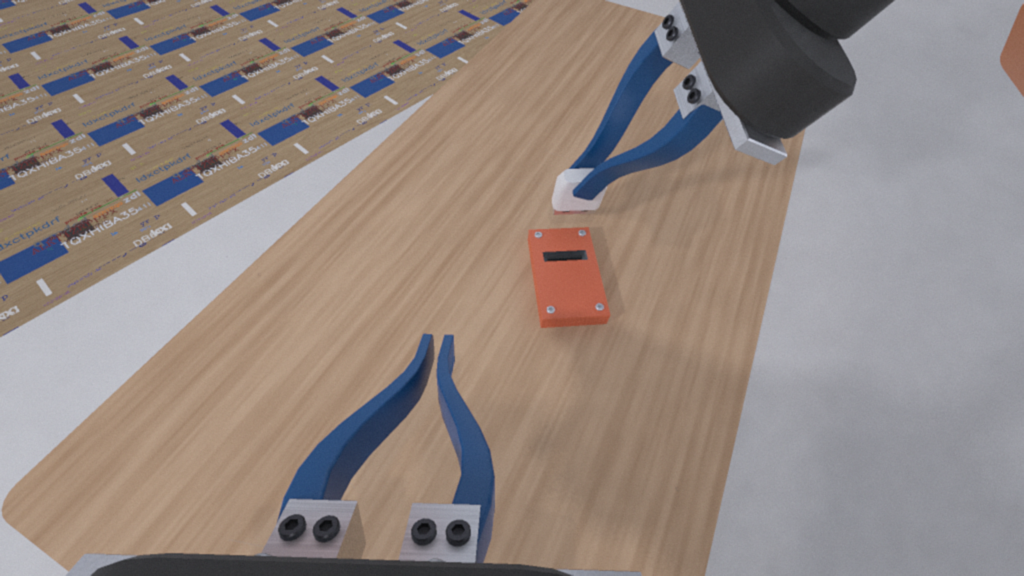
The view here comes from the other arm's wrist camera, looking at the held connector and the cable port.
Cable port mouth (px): [565, 255]
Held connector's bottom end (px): [573, 209]
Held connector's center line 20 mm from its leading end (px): [579, 190]
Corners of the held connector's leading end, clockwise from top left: [551, 205], [593, 204], [594, 213], [553, 215]
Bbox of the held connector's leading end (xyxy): [551, 204, 594, 215]
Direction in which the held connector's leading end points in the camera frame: [-0.07, 0.41, 0.91]
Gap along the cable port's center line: 9 mm
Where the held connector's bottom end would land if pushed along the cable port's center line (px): [571, 219]
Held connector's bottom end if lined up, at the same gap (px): [567, 246]
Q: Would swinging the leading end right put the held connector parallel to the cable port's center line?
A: Yes
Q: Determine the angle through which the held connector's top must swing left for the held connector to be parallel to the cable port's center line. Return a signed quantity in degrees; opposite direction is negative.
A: 3
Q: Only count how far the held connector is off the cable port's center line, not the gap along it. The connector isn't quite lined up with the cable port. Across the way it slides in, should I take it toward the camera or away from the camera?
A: toward
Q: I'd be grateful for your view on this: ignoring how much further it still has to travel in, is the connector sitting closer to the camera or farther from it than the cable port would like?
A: farther
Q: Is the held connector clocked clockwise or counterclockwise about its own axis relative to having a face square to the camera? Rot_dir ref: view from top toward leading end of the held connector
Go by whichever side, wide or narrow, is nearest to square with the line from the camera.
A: Counterclockwise
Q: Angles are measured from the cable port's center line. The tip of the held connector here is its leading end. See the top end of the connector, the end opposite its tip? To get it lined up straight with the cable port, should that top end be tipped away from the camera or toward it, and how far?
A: Away from the camera, 8 degrees.
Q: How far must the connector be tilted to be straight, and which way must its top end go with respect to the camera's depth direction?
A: 8 degrees, top end away from the camera
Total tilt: 9°
